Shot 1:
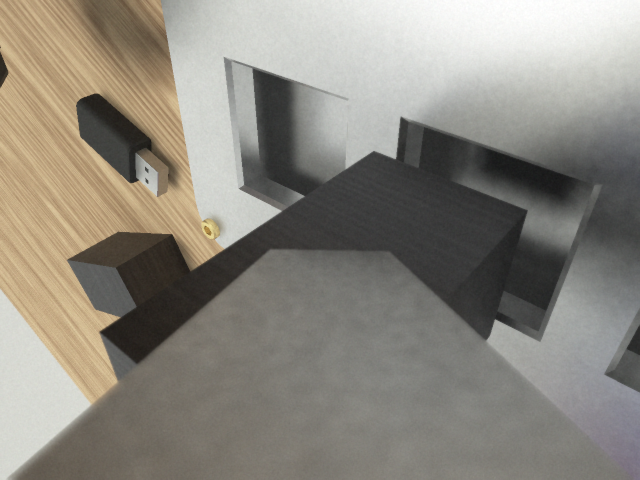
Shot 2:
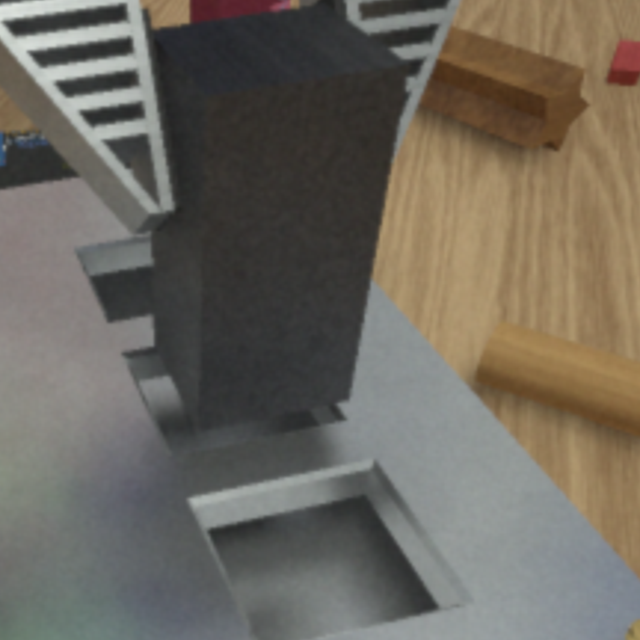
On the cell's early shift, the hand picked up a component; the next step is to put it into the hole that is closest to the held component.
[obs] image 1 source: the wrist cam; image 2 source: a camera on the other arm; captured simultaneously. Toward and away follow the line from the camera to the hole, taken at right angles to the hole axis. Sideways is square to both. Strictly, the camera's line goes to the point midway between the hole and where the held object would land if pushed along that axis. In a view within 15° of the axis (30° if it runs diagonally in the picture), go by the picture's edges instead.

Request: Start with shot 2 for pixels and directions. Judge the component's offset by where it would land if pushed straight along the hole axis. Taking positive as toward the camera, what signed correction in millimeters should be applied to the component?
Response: -3.1 mm
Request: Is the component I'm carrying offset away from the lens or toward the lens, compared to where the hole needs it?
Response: It's offset toward the lens.
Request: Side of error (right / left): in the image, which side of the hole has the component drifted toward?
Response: Right
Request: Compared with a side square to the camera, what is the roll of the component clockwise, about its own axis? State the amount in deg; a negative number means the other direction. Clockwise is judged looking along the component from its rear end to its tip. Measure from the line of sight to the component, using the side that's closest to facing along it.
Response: -22
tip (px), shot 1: (433, 245)
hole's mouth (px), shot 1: (472, 231)
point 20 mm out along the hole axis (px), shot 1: (405, 299)
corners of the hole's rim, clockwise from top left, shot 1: (405, 123), (592, 188), (536, 335), (389, 261)
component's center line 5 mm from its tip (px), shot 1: (416, 260)
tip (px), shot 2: (247, 371)
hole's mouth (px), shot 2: (228, 384)
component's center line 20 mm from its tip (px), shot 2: (255, 260)
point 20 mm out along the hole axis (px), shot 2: (234, 280)
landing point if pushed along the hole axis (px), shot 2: (245, 395)
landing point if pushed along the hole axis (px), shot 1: (448, 230)
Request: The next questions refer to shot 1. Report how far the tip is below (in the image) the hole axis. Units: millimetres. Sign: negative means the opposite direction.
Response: -2.9
